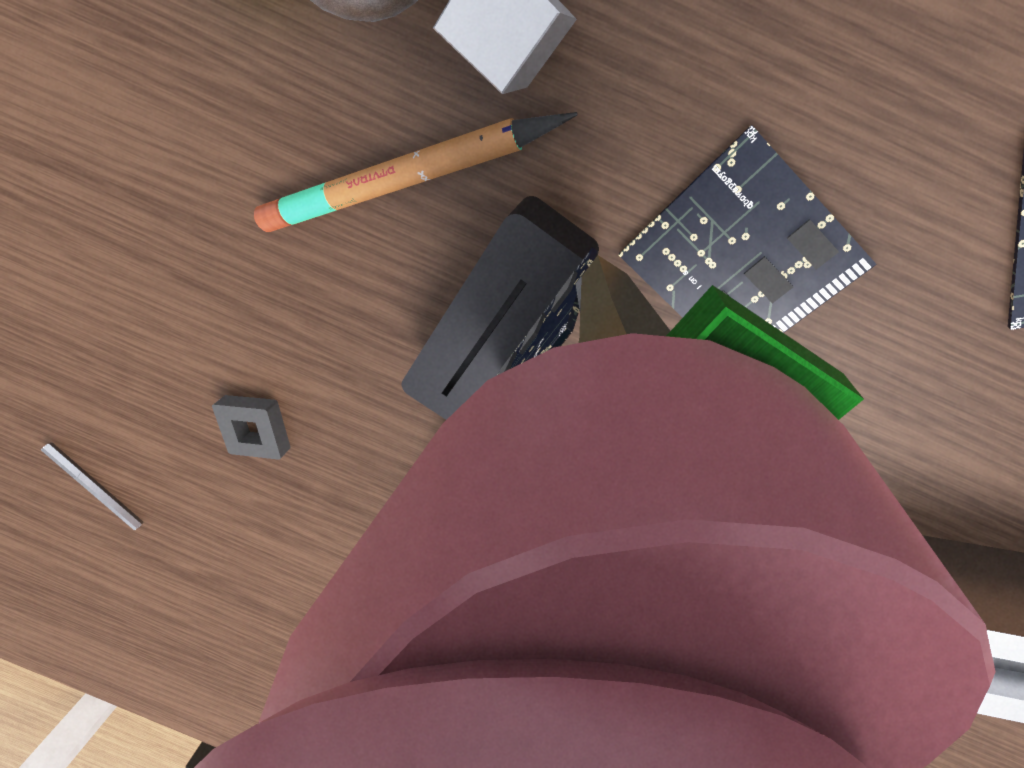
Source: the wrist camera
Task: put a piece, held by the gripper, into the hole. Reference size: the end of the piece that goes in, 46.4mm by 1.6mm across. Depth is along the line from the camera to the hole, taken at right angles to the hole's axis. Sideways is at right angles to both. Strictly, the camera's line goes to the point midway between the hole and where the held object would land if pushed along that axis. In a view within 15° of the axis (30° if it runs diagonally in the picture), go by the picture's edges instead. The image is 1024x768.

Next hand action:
Move the piece 12.4 mm left and 17.6 mm farther from the camera. Then push it straight in.
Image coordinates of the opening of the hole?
x=481, y=342
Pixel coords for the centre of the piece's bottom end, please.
x=544, y=315
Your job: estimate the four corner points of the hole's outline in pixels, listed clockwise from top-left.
x=520, y=279, x=527, y=283, x=446, y=396, x=441, y=393
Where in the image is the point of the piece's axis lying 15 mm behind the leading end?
x=535, y=337
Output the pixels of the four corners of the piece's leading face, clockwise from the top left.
x=591, y=248, x=596, y=251, x=504, y=372, x=500, y=369
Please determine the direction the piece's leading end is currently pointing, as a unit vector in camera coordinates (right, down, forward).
[0.19, -0.49, 0.85]
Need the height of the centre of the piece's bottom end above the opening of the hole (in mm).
0.3
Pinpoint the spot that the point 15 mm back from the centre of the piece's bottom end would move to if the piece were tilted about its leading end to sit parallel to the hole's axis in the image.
x=534, y=338
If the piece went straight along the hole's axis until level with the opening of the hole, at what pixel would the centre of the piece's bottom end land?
x=545, y=314
